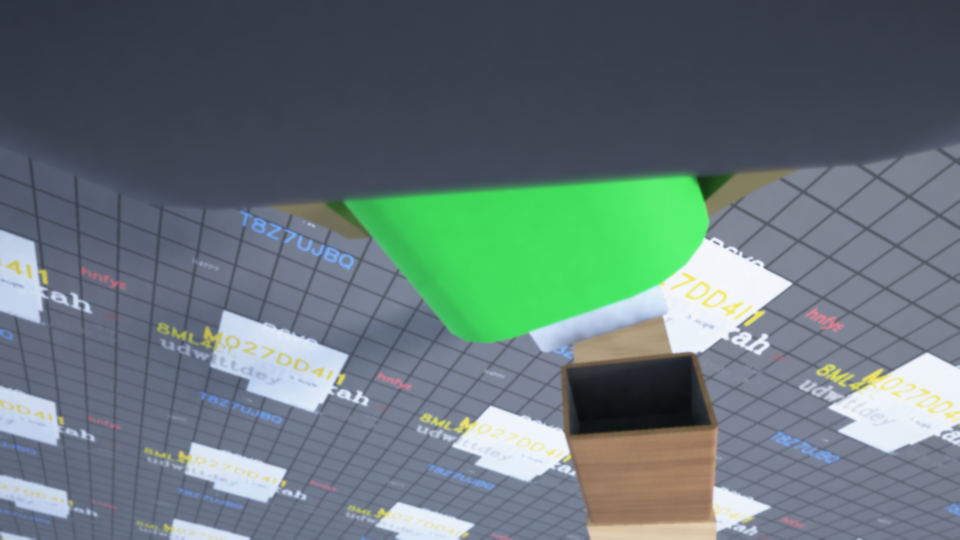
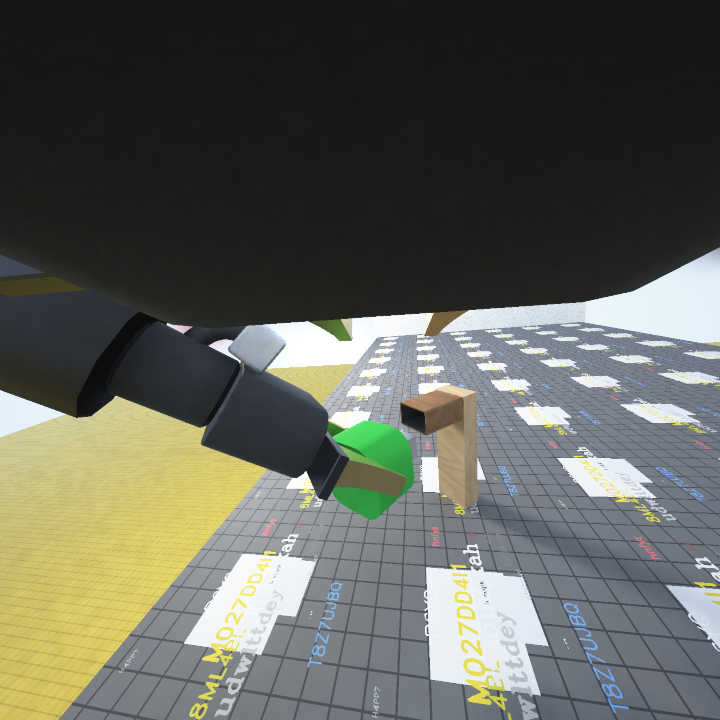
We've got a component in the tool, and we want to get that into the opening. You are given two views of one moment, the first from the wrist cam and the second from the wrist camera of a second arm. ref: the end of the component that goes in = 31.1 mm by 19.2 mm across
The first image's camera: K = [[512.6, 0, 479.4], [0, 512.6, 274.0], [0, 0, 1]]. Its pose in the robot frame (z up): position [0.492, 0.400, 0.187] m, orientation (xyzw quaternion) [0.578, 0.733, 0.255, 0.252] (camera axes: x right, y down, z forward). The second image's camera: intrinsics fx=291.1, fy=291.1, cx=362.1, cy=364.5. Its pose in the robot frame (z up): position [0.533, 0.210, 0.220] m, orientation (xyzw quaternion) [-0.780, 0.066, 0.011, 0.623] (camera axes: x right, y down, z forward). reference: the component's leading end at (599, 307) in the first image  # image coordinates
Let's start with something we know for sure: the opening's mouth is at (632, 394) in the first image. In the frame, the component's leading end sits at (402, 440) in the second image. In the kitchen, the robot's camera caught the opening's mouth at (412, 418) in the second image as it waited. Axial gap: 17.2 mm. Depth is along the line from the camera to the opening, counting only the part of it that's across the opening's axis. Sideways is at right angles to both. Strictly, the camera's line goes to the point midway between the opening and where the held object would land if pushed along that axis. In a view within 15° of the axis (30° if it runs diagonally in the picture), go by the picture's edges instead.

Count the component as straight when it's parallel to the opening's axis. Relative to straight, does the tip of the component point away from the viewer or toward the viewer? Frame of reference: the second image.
away
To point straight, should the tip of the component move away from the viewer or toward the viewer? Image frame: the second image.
toward
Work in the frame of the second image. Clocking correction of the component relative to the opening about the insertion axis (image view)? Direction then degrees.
CW 2 deg
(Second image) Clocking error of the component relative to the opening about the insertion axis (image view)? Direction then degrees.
CCW 2 deg
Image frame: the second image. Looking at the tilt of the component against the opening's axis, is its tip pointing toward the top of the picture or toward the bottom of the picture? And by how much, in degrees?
Up, 8°
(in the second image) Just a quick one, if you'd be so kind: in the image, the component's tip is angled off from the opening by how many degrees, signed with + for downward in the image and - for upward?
-8°
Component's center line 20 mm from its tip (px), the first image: (568, 250)
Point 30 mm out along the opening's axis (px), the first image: (622, 311)
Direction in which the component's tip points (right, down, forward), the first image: [0.48, 0.68, 0.55]
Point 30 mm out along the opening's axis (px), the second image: (386, 428)
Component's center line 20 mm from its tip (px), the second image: (388, 450)
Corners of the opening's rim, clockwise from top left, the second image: (400, 403), (424, 412), (425, 434), (402, 423)
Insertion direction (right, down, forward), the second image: [0.84, -0.20, 0.50]
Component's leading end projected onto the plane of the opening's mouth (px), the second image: (417, 434)
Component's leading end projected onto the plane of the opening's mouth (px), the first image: (606, 351)
